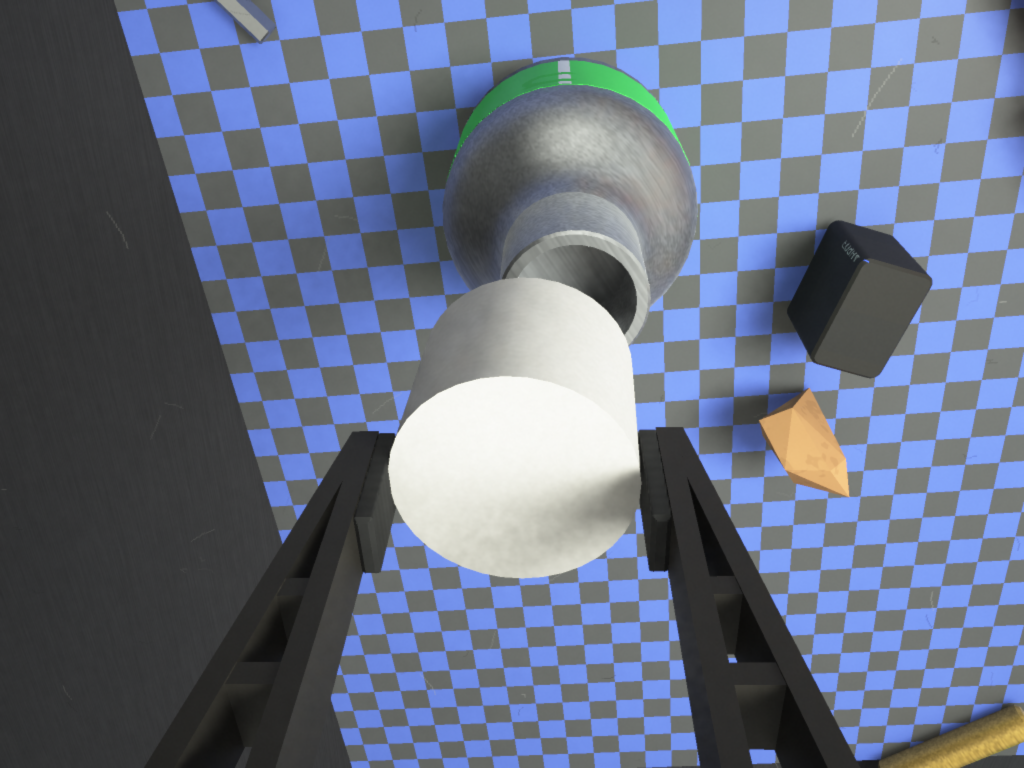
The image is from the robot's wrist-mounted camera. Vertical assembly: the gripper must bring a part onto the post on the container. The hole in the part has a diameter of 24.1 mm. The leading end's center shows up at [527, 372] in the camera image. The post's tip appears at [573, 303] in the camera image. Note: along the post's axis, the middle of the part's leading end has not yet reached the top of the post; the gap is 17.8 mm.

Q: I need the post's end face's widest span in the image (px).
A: 147 px
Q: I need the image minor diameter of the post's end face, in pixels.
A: 132 px
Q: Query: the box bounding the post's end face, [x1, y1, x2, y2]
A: [500, 234, 647, 367]
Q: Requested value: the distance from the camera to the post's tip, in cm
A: 13.4 cm
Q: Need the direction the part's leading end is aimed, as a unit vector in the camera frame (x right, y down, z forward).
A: [0.08, -0.52, 0.85]
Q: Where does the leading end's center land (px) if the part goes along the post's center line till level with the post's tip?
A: [529, 313]
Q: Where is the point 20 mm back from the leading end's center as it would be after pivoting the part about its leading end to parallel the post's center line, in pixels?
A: [523, 458]
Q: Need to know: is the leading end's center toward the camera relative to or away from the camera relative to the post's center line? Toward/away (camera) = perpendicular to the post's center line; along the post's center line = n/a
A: away
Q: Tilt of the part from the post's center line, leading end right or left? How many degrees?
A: right, 2°
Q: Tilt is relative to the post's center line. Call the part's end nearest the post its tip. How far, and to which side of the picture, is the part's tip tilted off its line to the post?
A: 2° to the right
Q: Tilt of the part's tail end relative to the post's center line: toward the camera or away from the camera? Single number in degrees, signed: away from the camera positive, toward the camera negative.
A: 1
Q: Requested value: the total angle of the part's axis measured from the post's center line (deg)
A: 2°
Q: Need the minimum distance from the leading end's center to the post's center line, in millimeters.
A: 6.9 mm
